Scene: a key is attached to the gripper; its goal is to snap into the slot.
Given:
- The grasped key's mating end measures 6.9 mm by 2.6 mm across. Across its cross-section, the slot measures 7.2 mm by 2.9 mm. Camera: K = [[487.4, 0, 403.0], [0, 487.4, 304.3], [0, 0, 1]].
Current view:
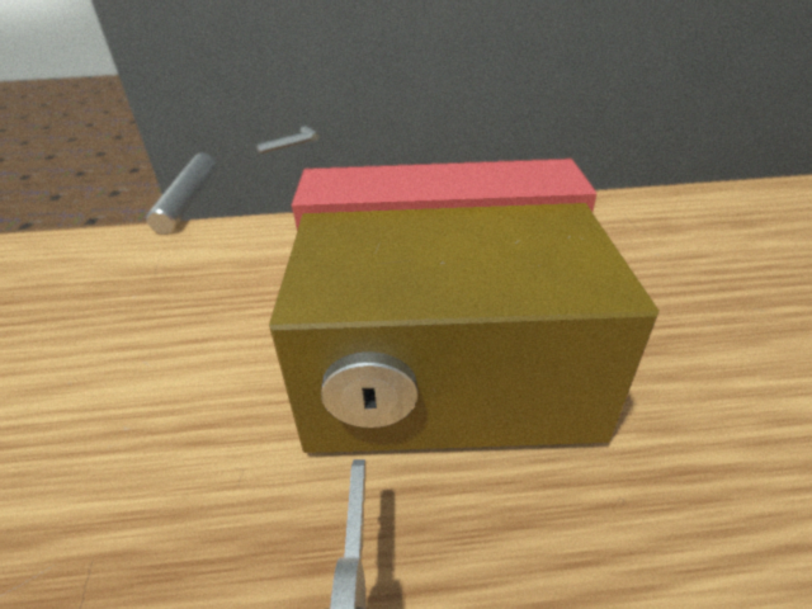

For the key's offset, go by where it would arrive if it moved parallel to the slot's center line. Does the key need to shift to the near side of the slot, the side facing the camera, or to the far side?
near

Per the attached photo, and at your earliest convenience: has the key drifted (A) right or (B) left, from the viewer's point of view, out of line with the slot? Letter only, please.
B

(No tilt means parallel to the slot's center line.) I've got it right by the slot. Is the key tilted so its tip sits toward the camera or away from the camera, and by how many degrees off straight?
Tip toward the camera, 3°

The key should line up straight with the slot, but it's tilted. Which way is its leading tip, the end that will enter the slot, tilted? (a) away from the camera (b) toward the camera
b

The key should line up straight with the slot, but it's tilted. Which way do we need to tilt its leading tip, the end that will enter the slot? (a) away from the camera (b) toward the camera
a
